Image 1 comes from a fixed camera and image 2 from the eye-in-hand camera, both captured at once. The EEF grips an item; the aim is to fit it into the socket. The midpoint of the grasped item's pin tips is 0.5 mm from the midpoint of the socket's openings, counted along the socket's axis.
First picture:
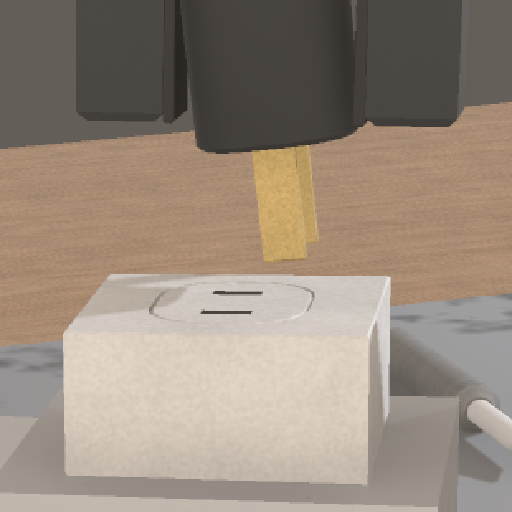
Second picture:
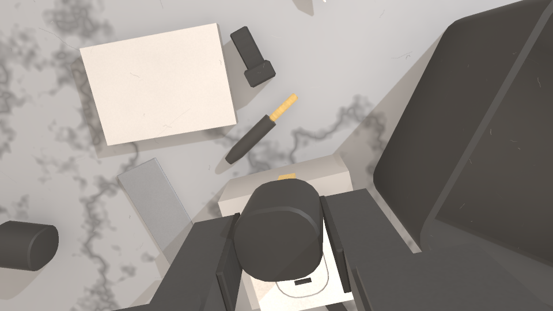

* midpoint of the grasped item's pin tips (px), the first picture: [291, 252]
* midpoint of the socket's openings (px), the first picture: [232, 302]
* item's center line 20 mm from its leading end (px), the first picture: [278, 124]
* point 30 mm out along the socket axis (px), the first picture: [231, 94]
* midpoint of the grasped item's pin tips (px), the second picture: [291, 191]
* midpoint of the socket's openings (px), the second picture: [299, 268]
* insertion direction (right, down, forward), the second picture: [0.03, -0.23, 0.97]
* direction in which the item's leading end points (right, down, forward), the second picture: [0.13, -0.25, 0.96]
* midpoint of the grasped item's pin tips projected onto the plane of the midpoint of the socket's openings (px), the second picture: [291, 190]
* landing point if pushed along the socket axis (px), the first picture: [291, 255]
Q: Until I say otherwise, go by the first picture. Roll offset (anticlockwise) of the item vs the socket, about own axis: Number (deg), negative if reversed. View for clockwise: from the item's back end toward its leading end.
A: -2
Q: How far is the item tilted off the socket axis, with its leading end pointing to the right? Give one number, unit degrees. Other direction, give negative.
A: 6
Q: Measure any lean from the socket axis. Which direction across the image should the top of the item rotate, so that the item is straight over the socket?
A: Right
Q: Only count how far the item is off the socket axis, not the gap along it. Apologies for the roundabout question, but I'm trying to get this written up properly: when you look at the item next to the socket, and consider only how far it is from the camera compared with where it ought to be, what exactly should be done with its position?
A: Move it closer to the camera
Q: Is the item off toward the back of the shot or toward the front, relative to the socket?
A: Toward the back
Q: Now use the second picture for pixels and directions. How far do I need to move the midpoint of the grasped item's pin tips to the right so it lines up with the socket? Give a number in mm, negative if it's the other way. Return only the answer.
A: 2
